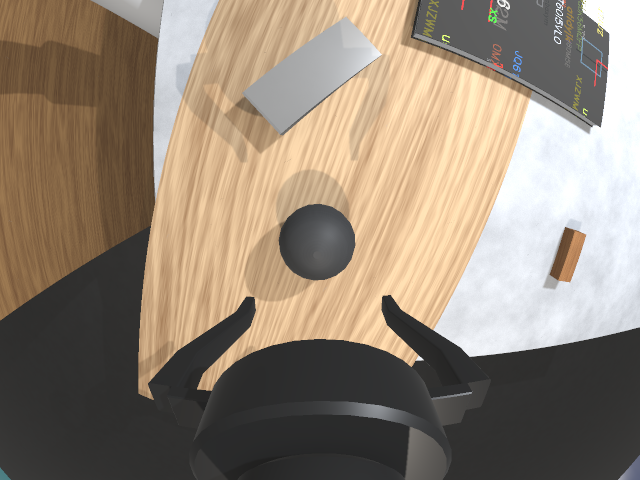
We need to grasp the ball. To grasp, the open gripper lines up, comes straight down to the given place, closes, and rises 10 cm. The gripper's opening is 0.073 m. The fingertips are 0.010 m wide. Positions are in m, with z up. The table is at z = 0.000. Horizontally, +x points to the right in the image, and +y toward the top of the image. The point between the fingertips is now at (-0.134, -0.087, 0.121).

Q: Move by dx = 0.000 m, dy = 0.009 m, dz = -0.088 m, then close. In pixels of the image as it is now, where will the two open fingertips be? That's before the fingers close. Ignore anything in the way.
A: (273, 242) and (362, 241)

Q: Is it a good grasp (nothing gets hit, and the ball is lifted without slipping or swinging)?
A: Yes.

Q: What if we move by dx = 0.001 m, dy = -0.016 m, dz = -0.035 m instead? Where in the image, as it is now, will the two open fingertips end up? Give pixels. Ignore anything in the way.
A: (267, 300) and (372, 299)

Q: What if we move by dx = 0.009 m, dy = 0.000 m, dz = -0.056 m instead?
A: (280, 267) and (379, 266)

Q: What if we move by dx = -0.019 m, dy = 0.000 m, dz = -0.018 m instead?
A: (231, 289) and (346, 289)

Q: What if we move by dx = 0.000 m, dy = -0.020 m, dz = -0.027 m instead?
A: (264, 311) and (371, 310)

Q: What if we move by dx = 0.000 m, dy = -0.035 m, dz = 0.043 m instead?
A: (248, 400) and (389, 398)

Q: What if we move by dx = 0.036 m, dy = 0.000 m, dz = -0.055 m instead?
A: (317, 268) and (414, 266)

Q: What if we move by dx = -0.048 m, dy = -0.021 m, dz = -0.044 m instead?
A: (205, 299) and (301, 300)

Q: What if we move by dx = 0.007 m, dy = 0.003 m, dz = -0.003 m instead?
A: (267, 297) and (393, 295)
